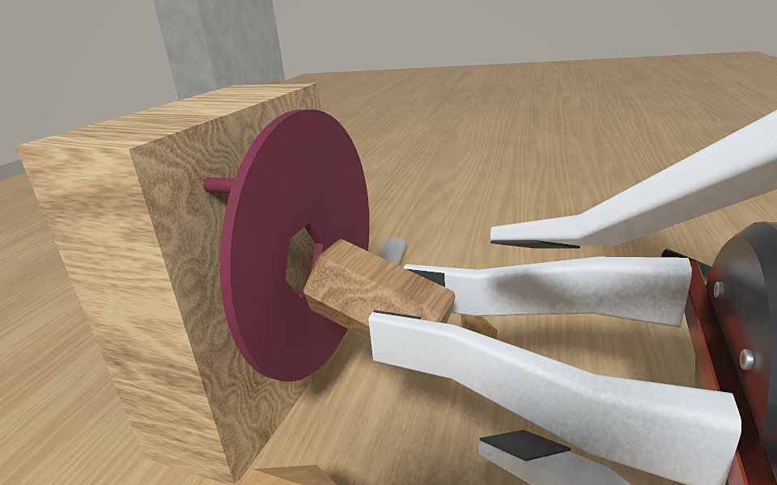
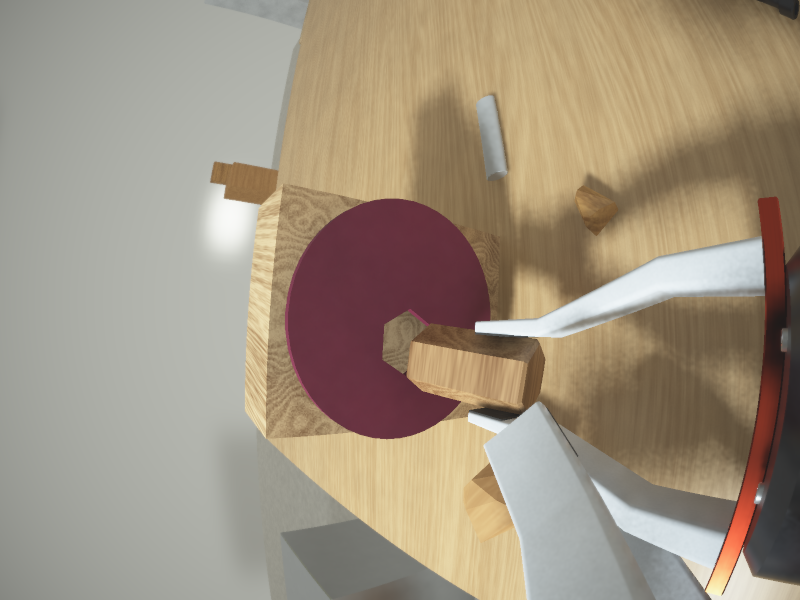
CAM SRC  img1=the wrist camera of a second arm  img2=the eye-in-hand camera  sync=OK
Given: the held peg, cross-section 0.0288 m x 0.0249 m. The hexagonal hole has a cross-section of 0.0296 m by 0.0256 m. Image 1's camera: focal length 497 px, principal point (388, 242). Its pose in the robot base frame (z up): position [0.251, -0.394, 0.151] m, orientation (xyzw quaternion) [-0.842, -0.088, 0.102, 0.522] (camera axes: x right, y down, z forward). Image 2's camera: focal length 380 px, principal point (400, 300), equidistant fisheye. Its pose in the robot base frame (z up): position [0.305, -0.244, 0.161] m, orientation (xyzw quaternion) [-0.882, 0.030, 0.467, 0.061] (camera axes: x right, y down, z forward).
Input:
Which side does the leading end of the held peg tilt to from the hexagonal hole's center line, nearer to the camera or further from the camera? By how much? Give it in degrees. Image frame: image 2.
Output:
Nearer, 19 degrees

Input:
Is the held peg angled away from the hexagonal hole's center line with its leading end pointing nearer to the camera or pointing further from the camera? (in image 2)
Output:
Nearer

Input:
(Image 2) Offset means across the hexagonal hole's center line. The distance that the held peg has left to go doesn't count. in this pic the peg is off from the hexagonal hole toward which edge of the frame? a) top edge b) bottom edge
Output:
b

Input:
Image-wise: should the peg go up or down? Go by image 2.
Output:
Up

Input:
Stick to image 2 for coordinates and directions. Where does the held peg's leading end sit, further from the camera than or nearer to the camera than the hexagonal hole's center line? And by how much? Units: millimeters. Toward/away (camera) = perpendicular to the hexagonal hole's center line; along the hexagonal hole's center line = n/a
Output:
Further, 2.0 mm

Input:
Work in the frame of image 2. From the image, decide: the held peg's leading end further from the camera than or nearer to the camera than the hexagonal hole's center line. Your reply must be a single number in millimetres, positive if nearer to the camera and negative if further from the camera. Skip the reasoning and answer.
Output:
-2.0

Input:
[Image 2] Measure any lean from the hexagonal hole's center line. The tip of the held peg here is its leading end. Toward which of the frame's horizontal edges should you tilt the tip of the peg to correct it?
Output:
Toward the bottom edge
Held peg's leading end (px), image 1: (323, 272)
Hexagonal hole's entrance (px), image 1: (305, 260)
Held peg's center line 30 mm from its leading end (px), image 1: (394, 307)
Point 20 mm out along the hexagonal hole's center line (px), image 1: (352, 265)
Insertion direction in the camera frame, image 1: [-0.93, -0.09, 0.35]
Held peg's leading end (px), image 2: (424, 357)
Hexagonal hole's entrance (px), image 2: (408, 342)
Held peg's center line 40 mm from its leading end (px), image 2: (514, 375)
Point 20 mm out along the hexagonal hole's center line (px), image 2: (437, 346)
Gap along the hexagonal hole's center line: 10.3 mm
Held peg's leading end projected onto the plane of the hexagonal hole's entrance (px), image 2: (410, 354)
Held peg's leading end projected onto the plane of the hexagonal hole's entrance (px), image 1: (299, 270)
